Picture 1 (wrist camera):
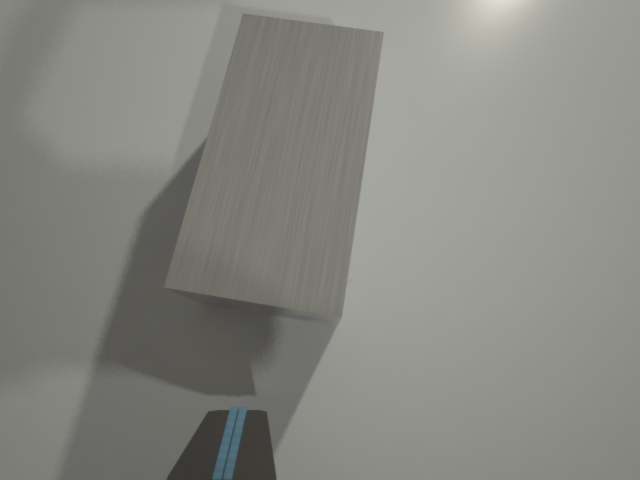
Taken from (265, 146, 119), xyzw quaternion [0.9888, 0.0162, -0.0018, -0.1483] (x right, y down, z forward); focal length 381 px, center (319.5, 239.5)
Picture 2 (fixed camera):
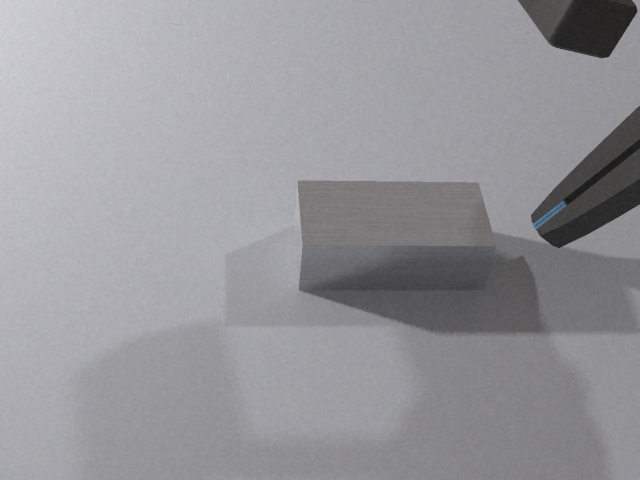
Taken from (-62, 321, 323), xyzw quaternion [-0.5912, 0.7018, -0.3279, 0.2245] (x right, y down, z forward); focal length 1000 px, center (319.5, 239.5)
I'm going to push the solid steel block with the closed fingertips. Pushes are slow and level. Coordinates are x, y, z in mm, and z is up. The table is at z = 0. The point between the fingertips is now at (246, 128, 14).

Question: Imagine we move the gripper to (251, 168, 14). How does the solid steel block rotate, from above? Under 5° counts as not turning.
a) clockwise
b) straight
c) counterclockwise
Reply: b
